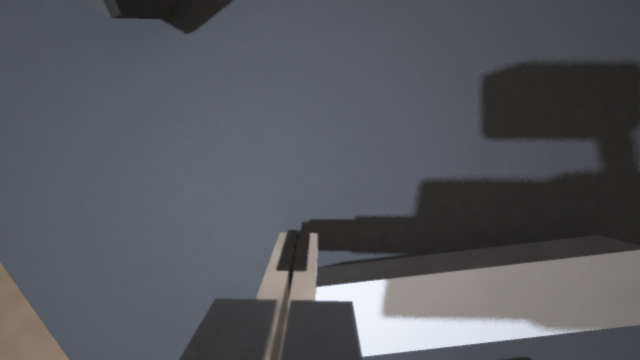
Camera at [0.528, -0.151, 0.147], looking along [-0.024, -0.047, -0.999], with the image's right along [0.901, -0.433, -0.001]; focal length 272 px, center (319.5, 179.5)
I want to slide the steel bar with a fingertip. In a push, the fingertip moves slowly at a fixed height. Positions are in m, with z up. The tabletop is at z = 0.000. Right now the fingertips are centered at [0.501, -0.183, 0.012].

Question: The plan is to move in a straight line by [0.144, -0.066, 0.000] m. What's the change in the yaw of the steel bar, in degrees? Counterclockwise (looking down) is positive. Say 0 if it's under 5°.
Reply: 0

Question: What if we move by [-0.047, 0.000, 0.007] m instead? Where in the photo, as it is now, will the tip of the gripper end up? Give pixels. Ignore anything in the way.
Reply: [210, 291]

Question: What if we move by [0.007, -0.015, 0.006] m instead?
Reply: [324, 270]

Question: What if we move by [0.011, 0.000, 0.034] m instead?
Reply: [317, 257]
